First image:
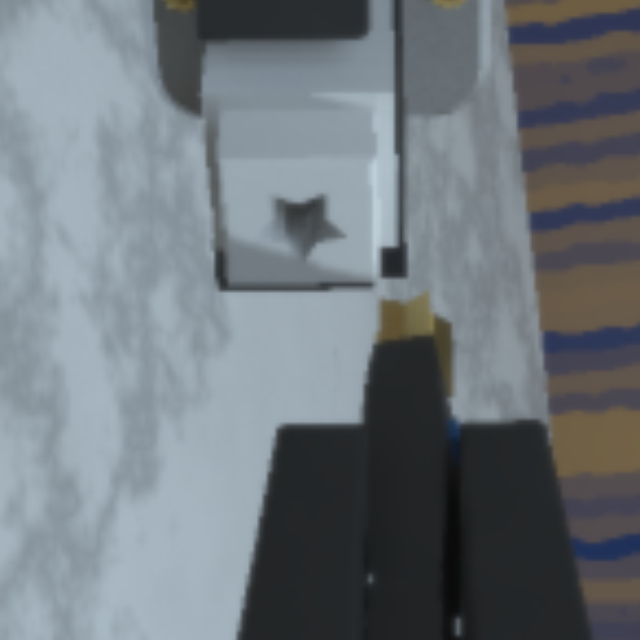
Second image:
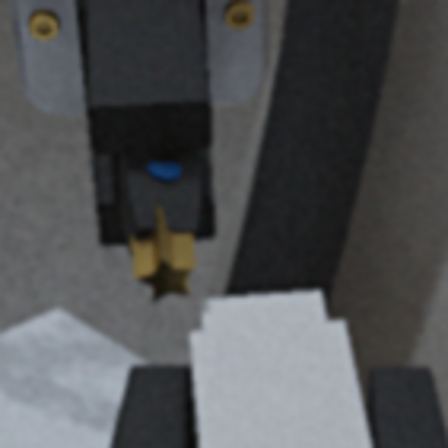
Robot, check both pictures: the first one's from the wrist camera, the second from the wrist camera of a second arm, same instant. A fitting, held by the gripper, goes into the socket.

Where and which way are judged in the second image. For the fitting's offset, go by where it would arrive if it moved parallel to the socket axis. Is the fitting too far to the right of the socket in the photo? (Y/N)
N
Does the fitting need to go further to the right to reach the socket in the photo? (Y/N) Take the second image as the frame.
Y
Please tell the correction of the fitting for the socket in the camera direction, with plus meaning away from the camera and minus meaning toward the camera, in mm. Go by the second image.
+9 mm
